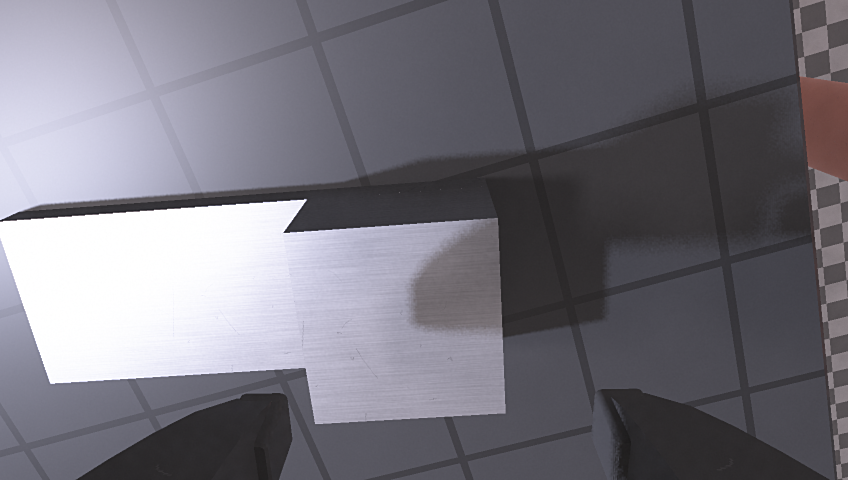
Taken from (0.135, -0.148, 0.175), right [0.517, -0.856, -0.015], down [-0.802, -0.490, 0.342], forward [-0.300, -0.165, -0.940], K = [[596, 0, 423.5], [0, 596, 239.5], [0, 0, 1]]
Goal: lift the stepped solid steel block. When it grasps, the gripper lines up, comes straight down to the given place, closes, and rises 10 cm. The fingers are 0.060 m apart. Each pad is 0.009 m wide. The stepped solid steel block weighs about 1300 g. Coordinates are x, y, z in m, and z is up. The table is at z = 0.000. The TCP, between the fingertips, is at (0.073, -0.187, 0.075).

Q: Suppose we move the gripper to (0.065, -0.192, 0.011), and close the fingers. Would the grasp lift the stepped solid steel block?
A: No.

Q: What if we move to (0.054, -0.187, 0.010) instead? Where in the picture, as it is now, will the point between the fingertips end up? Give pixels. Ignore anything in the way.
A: (405, 330)
